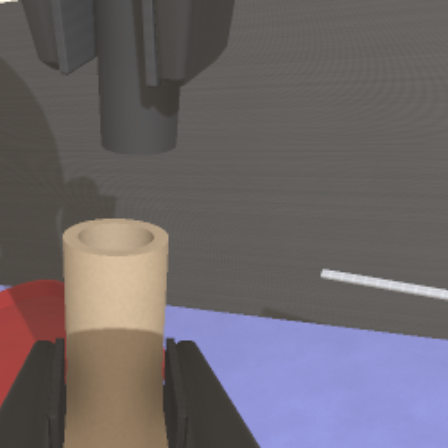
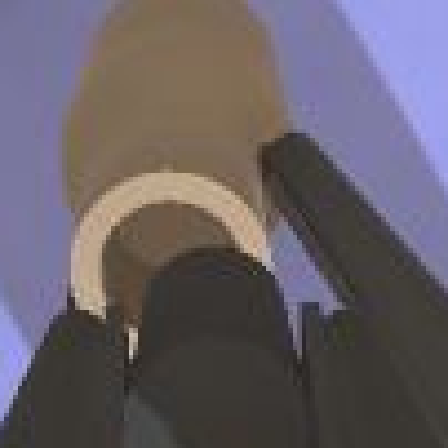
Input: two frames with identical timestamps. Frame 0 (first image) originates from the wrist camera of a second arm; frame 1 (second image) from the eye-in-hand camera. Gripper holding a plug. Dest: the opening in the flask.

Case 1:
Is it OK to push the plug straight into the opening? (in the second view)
Not yet. Shift the plug 3.5 mm left and 0.6 mm away from the camera. Then push it straight in.
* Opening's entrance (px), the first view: [115, 236]
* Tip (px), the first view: [138, 144]
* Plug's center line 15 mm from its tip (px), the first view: [140, 29]
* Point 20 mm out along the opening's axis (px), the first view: [116, 102]
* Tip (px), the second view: [214, 315]
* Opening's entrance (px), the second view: [171, 271]
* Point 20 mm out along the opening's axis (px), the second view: [167, 343]
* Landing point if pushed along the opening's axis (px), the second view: [213, 265]
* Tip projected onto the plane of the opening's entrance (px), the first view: [136, 239]

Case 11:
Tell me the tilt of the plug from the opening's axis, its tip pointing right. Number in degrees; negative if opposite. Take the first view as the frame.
1

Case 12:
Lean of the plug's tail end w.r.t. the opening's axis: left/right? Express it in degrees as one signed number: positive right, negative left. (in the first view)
-1

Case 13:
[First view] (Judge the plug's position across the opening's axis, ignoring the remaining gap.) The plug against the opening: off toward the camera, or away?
toward the camera

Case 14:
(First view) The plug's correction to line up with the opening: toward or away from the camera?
Away
